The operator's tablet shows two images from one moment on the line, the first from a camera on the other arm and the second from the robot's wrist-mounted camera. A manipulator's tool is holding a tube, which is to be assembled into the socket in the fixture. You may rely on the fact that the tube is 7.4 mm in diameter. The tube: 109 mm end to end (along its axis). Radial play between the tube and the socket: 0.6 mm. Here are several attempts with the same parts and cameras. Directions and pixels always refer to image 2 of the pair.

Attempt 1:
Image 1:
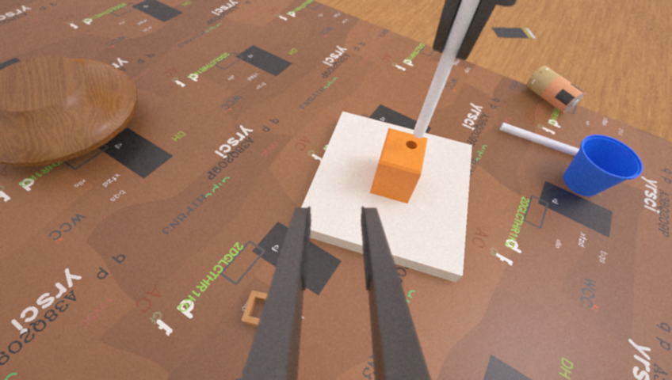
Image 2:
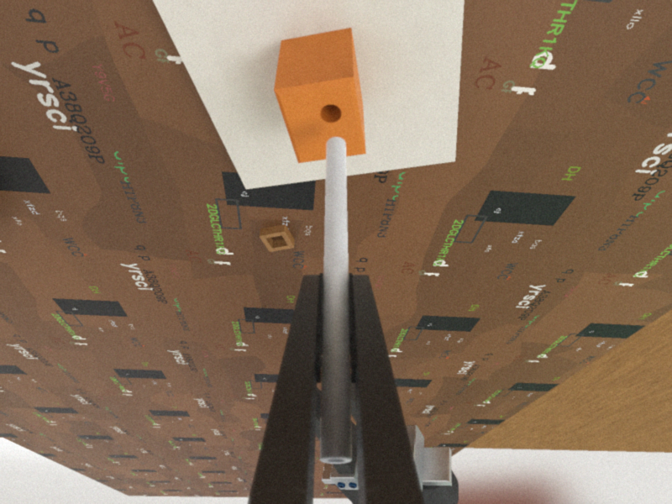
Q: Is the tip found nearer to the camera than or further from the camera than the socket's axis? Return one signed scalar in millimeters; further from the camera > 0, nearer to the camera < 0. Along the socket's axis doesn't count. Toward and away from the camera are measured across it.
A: 3.2
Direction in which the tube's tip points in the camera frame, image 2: [0.00, -0.81, 0.59]
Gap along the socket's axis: 14.7 mm

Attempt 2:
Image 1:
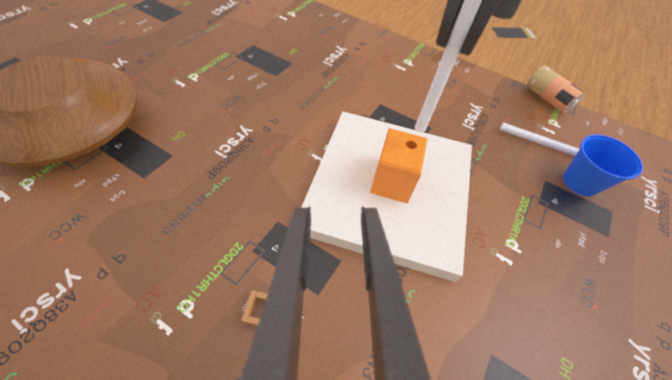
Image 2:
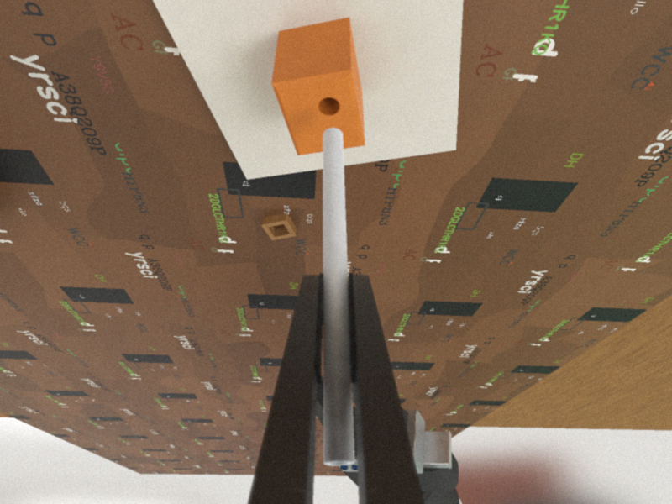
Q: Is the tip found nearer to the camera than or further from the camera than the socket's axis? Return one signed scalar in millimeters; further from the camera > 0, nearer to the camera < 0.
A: -0.2
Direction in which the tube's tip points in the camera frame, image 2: [-0.02, -0.85, 0.53]
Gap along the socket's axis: 16.9 mm

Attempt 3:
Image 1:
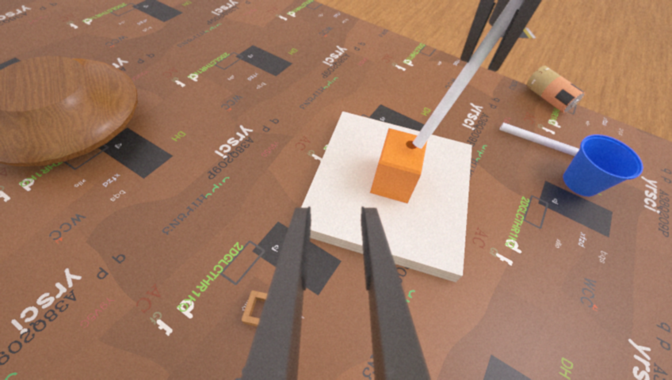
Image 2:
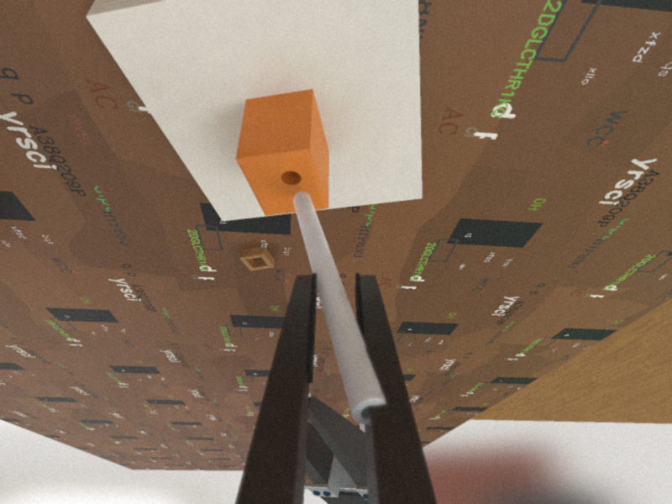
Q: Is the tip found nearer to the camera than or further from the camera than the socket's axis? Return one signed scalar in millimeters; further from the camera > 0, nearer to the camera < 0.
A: 4.9
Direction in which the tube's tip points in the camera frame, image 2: [-0.19, -0.49, 0.85]
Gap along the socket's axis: 7.1 mm

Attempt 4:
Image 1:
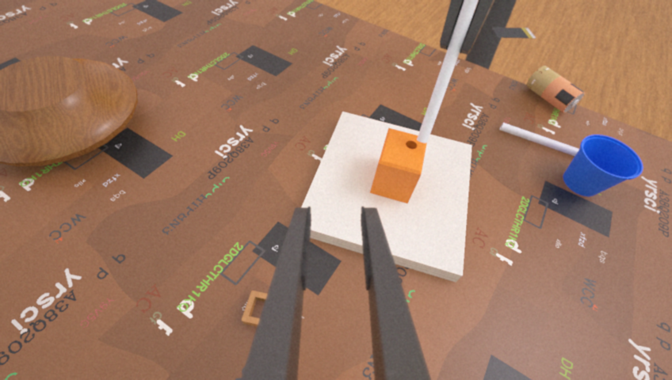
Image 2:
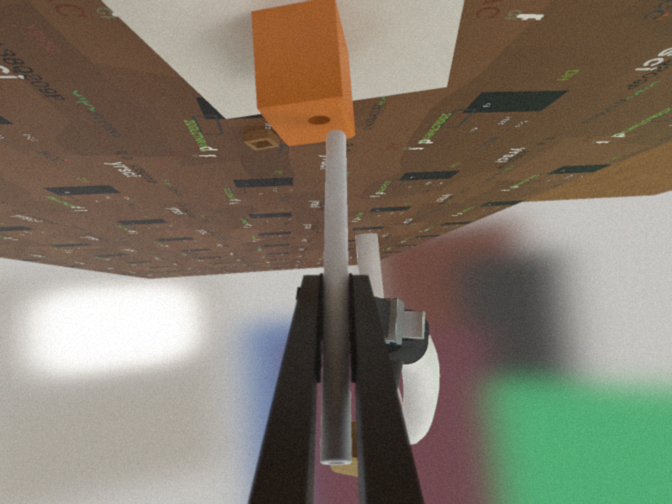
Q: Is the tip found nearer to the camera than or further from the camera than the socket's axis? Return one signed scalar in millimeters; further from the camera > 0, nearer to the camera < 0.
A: 0.0
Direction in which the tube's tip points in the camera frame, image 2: [0.00, -0.84, 0.54]
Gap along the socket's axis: 7.0 mm

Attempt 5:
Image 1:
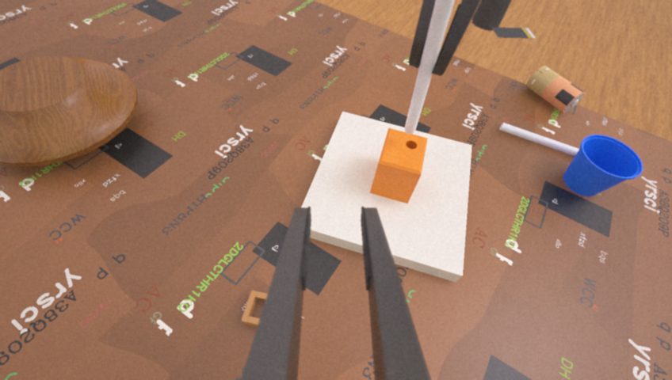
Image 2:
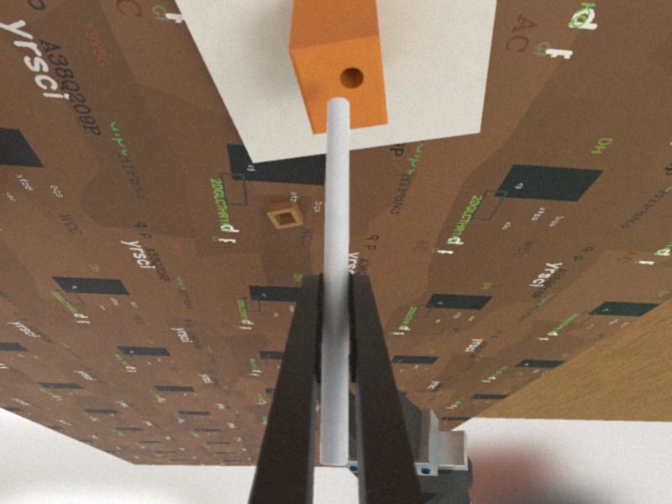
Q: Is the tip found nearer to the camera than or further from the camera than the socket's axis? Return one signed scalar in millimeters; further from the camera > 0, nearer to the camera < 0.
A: 0.3
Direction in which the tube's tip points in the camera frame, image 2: [0.01, -0.96, 0.29]
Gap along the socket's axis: 13.3 mm

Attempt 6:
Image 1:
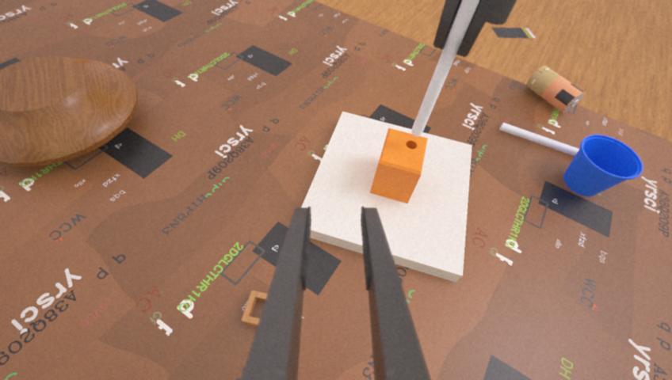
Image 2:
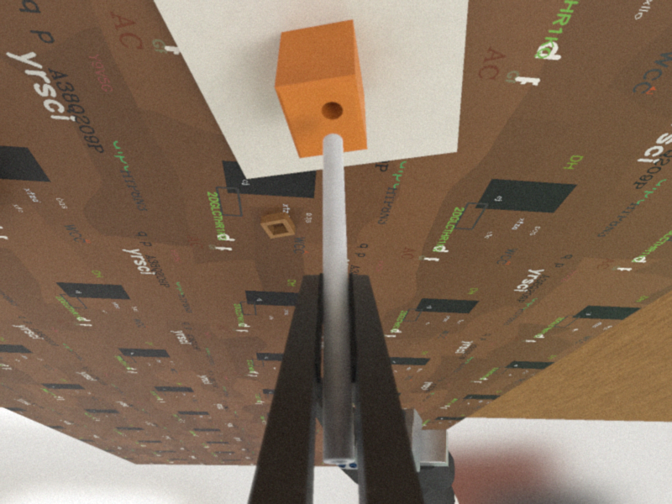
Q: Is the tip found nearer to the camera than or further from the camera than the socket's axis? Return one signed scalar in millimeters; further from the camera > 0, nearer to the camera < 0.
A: 2.3
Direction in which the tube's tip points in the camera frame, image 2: [-0.02, -0.82, 0.57]
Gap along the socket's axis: 14.5 mm
